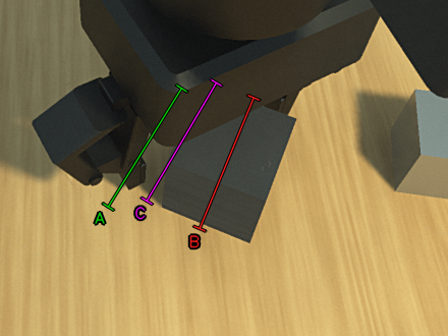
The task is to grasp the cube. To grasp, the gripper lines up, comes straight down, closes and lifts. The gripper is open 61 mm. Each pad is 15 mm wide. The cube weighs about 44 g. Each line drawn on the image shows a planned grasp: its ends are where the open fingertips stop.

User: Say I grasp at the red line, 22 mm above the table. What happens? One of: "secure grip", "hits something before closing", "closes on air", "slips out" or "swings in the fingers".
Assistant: secure grip
